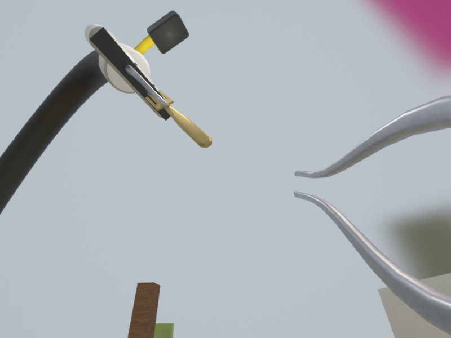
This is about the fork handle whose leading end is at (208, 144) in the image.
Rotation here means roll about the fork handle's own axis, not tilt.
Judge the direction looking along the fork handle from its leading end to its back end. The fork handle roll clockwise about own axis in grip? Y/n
yes
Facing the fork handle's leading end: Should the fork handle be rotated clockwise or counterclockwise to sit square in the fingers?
counterclockwise
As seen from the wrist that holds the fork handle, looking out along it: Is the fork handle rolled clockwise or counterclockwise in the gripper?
counterclockwise
